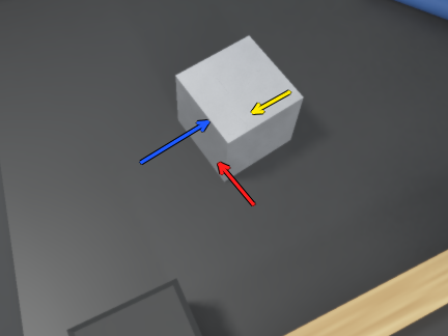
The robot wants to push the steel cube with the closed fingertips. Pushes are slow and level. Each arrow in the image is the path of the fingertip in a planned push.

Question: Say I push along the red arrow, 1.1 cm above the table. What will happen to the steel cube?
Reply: It slides, and turns clockwise by about 15° (seen from above).
